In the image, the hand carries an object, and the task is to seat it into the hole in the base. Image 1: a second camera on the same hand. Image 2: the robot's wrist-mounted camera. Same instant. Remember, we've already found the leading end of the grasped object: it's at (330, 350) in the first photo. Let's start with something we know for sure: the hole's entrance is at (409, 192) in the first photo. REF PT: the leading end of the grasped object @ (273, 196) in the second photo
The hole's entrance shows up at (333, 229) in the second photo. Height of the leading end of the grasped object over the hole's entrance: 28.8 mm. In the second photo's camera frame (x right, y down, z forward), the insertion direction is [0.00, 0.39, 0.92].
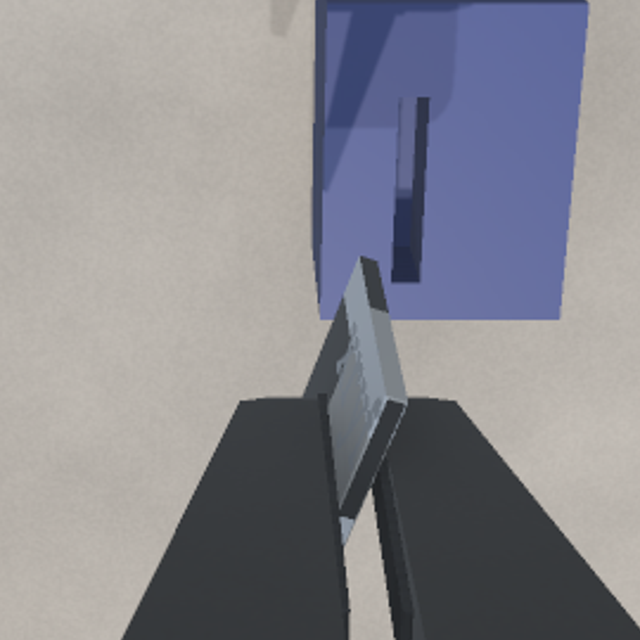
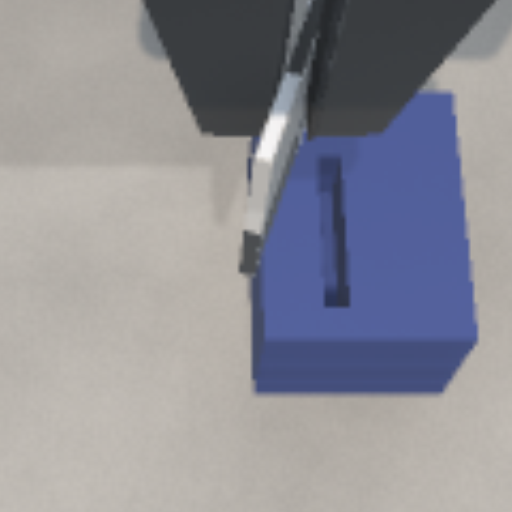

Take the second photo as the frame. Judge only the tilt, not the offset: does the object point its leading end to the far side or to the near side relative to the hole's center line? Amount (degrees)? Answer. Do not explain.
0°

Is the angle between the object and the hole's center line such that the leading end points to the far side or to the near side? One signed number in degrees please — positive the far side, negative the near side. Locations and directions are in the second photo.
0

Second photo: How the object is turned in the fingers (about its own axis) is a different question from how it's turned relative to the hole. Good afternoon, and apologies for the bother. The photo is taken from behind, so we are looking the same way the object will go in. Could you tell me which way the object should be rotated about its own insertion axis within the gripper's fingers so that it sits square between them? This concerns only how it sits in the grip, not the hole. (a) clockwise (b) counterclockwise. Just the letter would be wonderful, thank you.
b

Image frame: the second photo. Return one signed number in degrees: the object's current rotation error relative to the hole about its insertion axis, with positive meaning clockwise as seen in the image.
19

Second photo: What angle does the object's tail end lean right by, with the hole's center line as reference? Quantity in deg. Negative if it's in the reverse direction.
0

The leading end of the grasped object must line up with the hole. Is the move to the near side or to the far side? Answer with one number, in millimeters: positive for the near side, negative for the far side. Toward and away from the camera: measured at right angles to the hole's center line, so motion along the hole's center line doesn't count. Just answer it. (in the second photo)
-11

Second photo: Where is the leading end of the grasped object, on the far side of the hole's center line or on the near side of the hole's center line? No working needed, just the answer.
near side
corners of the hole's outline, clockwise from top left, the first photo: (399, 96), (429, 96), (420, 283), (391, 283)
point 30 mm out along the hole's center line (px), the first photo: (439, 288)
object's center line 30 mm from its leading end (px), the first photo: (348, 497)
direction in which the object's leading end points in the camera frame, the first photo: [0.00, -0.38, 0.93]
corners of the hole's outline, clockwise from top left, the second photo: (316, 156), (341, 156), (350, 306), (324, 306)
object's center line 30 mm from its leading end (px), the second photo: (294, 76)
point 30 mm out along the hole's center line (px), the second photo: (359, 137)
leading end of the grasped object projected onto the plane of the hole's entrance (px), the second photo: (259, 278)
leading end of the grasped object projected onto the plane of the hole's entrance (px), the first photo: (318, 250)

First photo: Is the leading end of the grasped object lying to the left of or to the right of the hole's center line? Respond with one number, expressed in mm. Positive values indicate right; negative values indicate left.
-13
